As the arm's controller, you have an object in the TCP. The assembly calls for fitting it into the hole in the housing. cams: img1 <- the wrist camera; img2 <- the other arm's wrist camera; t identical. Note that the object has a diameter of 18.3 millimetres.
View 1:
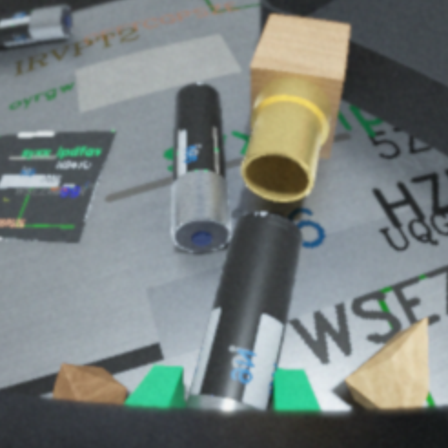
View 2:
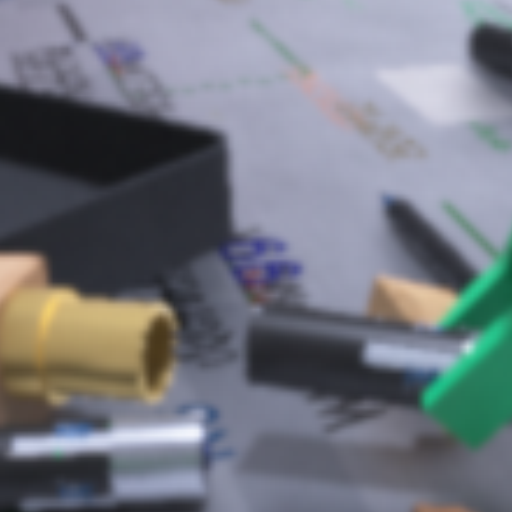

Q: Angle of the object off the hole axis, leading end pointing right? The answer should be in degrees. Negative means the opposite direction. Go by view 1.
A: 0
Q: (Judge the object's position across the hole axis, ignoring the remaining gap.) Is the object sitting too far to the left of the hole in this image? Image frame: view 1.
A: No
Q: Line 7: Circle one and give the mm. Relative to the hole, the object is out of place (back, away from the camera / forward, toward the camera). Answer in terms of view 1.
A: Forward, toward the camera, 3.8 mm
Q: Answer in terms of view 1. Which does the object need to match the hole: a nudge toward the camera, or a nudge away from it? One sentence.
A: It needs a nudge away from the camera.
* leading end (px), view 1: (269,231)
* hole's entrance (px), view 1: (276,178)
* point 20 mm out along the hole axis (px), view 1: (263,232)
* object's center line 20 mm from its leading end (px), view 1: (252,301)
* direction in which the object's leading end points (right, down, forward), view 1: [0.21, -0.86, 0.46]
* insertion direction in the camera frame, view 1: [0.21, -0.84, 0.50]
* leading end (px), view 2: (255,343)
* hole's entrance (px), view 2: (158,354)
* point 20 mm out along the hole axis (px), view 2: (245,361)
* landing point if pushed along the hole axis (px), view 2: (160,335)
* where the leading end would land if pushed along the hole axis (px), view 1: (283,170)
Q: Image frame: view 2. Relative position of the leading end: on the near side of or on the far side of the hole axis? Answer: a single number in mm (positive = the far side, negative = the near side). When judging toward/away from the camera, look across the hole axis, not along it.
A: -0.1
